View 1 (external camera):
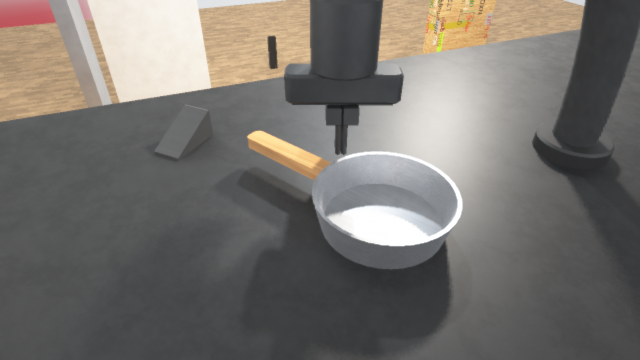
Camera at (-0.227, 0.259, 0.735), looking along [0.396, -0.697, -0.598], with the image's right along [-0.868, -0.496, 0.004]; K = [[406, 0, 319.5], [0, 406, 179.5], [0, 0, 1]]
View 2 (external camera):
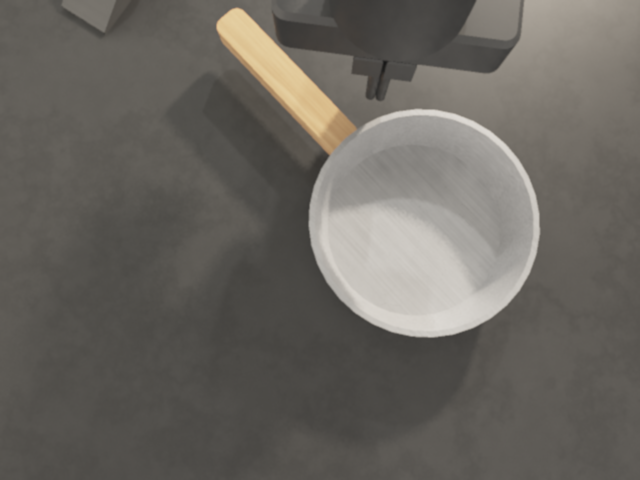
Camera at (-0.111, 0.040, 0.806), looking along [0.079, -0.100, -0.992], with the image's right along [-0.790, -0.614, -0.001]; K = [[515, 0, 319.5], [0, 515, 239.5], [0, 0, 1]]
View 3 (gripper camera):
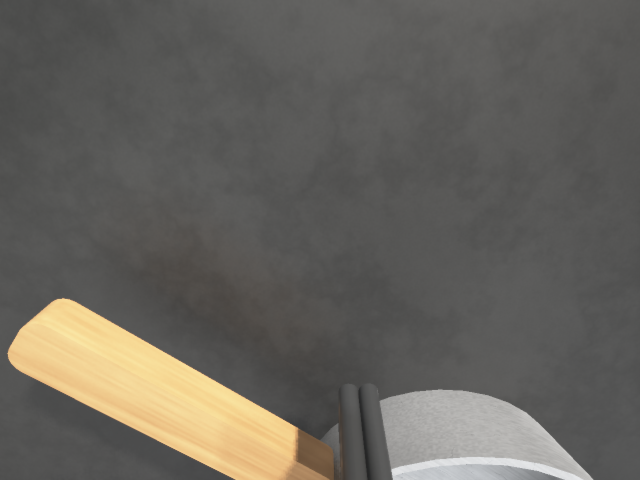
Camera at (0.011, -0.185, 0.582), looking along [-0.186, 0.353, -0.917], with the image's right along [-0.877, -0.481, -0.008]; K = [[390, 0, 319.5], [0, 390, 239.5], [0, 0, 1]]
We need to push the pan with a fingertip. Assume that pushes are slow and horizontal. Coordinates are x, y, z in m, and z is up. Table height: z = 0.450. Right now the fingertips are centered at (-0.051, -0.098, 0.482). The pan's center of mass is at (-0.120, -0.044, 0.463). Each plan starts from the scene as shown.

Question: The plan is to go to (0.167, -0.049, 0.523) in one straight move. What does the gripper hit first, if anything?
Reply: Nothing

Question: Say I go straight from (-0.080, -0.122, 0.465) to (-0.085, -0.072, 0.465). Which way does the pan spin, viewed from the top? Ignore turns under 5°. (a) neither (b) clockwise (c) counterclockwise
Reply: c

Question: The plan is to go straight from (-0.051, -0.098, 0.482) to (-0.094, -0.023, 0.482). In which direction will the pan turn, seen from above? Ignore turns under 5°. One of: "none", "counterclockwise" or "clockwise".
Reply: counterclockwise

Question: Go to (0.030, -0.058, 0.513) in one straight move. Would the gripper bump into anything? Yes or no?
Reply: No

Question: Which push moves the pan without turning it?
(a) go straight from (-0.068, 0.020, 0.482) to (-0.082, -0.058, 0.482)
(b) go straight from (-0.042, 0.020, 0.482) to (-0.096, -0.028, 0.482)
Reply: (b)

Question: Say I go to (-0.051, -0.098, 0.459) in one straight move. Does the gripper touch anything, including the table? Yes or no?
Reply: No

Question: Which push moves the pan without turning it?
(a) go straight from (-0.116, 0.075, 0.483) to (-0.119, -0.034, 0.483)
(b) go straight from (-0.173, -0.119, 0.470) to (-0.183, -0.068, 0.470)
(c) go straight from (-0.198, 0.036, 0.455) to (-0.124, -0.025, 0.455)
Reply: (a)
